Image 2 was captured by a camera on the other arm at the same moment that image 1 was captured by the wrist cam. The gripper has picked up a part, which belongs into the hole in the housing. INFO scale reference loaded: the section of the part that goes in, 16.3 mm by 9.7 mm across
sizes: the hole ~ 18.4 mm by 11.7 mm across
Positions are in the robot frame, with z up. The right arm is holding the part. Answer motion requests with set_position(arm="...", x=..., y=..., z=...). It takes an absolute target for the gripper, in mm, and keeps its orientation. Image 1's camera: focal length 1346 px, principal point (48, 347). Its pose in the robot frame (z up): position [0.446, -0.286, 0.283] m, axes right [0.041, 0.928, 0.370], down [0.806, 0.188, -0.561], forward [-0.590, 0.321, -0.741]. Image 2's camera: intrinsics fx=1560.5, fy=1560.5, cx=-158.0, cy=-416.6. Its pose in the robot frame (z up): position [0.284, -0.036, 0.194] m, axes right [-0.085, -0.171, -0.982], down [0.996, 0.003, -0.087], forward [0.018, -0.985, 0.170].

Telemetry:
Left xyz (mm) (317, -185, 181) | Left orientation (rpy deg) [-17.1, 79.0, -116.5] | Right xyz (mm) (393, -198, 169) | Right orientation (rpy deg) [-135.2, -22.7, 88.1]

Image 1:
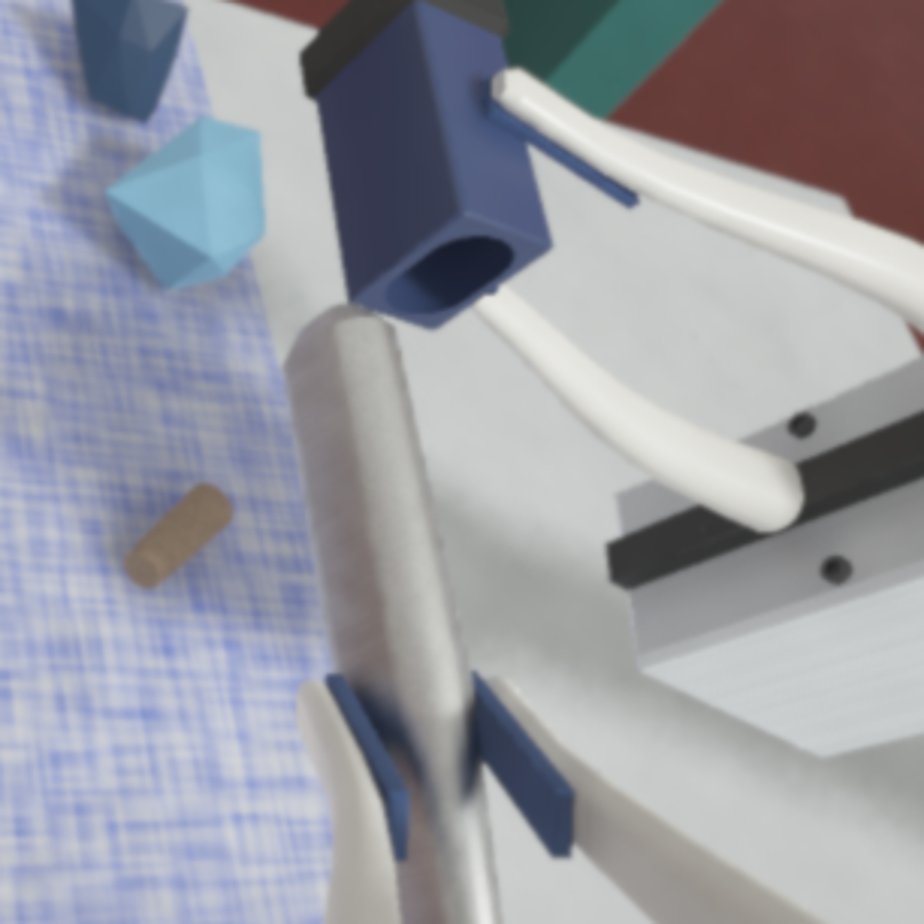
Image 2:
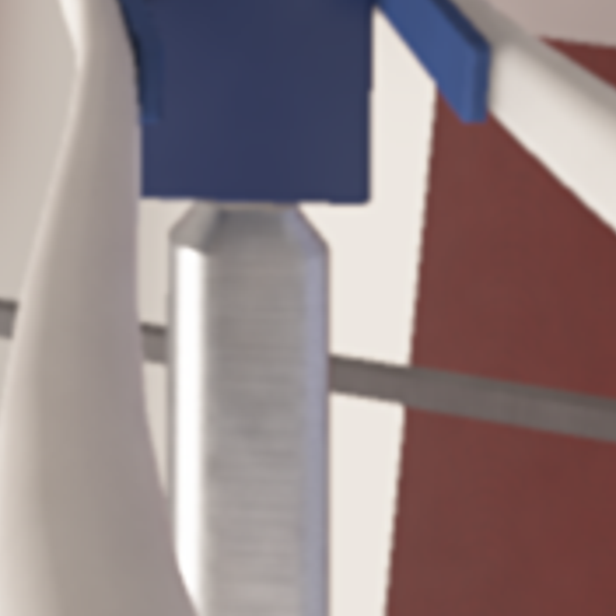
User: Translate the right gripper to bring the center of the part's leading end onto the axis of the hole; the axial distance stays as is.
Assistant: set_position(arm="right", x=393, y=-181, z=172)
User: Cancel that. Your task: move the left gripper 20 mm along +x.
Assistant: set_position(arm="left", x=337, y=-185, z=181)
